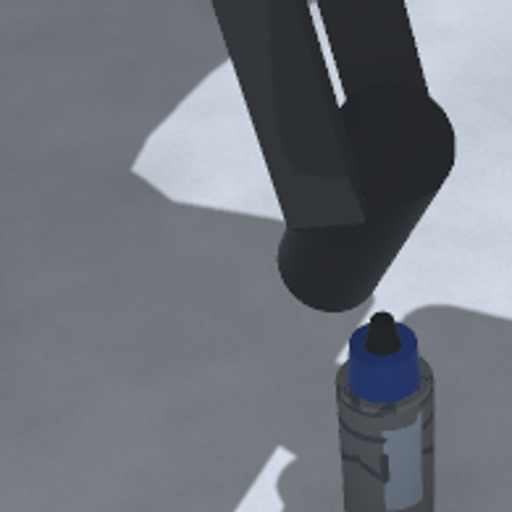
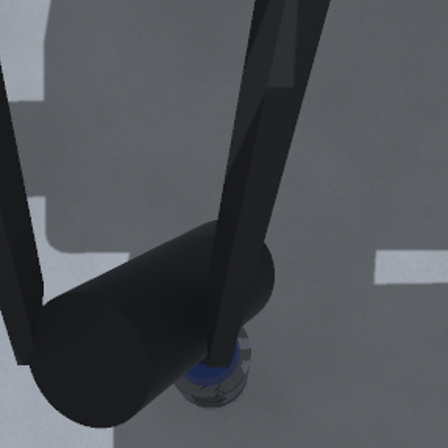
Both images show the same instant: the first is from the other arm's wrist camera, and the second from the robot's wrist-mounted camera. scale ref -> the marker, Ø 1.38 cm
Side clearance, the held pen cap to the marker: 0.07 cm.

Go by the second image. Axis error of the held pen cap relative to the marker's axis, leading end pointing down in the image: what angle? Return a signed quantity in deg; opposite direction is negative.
-24.9
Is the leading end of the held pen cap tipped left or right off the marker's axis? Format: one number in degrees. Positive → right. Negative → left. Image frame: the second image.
20.9
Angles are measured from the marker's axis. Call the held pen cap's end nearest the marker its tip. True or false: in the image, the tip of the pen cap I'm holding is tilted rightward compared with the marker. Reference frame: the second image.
True
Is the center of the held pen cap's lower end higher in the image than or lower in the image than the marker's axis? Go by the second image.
higher
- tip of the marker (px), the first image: [382, 319]
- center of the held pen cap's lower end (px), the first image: [329, 261]
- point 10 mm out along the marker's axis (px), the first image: [380, 274]
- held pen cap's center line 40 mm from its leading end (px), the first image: [380, 168]
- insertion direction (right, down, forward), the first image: [0.06, 0.62, 0.78]
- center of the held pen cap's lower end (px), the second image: [224, 272]
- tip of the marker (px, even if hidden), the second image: [203, 343]
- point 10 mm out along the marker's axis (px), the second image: [201, 334]
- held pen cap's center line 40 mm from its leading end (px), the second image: [120, 340]
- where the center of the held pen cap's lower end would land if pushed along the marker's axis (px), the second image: [225, 280]
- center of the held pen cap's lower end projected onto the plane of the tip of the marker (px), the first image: [331, 290]
